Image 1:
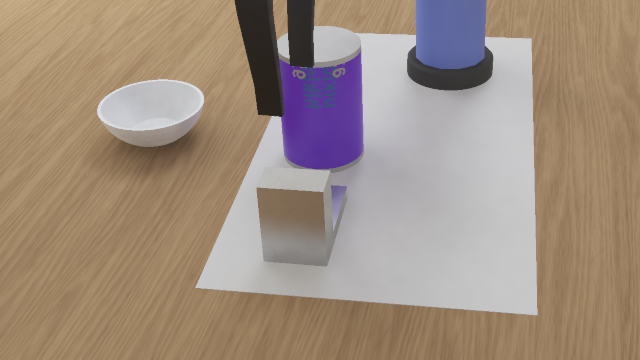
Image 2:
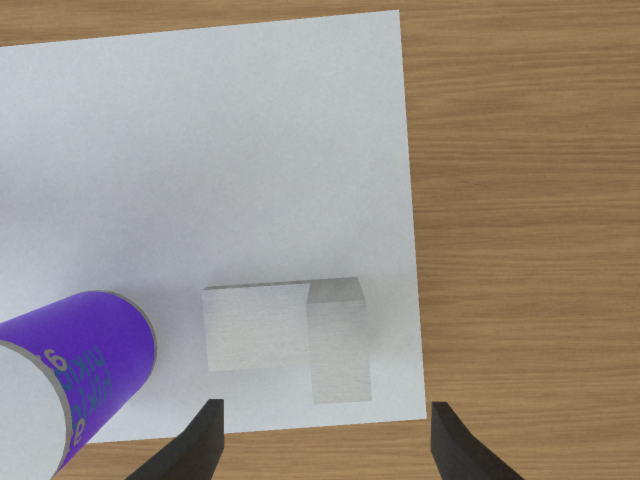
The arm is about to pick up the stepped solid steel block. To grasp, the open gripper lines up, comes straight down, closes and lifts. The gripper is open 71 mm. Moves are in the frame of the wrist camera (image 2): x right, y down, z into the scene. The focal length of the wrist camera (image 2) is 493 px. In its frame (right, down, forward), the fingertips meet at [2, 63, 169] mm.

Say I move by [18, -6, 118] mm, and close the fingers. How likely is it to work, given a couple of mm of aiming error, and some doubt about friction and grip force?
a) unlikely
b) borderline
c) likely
c

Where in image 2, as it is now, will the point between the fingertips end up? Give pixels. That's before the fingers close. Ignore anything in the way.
[354, 339]
